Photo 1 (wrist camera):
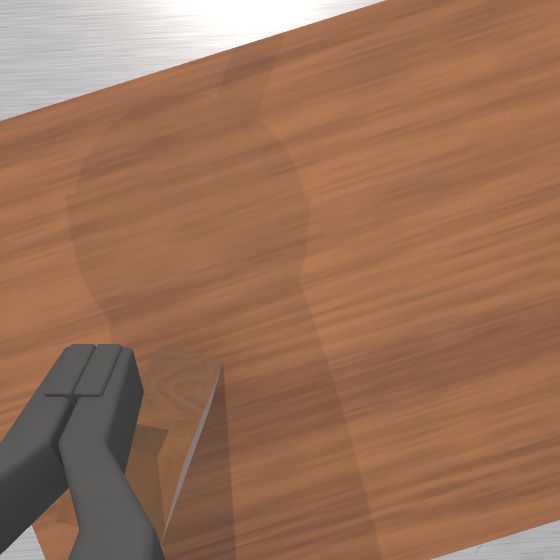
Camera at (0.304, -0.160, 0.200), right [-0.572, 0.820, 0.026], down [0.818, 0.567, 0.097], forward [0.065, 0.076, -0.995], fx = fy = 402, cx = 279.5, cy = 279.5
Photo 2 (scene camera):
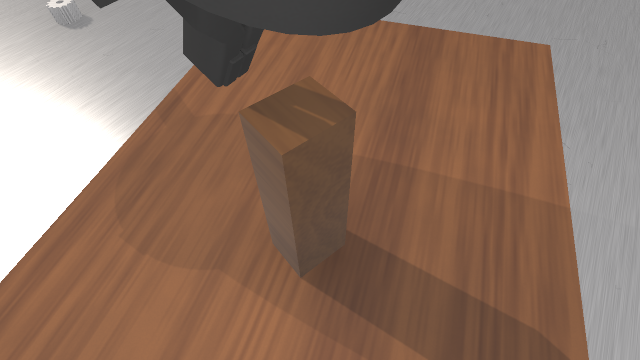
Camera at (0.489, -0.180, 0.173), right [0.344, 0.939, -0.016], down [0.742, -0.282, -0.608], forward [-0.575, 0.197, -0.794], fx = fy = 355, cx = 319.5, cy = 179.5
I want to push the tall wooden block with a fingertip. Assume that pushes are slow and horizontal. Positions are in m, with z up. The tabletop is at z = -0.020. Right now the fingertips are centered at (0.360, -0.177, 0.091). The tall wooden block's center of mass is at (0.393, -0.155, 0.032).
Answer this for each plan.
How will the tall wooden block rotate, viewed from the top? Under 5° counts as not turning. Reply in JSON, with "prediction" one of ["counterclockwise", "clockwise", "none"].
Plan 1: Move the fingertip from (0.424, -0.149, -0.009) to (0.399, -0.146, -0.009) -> {"prediction": "counterclockwise"}
